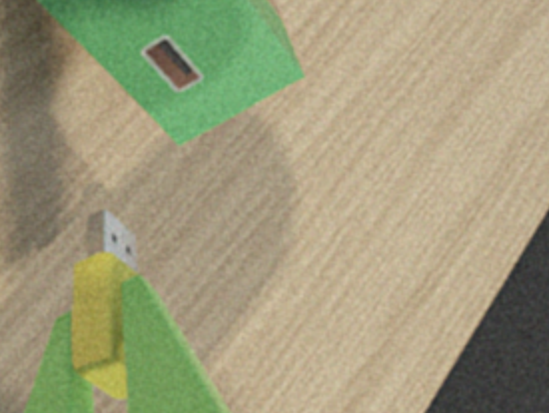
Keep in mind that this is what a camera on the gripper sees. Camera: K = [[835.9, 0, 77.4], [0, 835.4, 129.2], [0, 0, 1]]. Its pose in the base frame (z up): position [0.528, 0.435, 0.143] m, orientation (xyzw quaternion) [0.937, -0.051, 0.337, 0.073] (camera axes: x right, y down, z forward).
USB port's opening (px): [172, 64]
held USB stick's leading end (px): [112, 225]
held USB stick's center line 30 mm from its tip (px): [113, 356]
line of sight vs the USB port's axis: 40 deg
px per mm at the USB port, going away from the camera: 4.1
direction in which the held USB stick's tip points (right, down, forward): [0.02, -0.73, 0.68]
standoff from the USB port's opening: 8.3 mm
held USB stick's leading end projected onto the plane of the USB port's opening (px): [108, 196]

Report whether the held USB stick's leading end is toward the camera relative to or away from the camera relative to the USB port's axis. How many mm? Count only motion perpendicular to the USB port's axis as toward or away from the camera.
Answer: away, 33.9 mm

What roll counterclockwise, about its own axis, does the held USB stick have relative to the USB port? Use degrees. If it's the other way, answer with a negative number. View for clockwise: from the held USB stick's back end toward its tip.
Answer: -1

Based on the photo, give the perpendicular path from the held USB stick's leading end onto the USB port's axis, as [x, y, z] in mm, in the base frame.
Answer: [-2.8, 30.0, 23.0]

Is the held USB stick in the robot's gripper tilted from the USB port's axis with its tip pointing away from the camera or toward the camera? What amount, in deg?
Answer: toward, 3 deg

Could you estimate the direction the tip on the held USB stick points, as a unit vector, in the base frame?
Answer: [0.54, 0.61, -0.58]

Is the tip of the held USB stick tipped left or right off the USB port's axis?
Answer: right

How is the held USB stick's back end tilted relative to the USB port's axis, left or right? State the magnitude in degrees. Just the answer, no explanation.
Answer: left, 5 deg

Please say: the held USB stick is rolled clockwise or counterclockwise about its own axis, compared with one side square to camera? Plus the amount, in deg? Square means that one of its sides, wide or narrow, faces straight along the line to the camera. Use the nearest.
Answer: counterclockwise, 34 deg
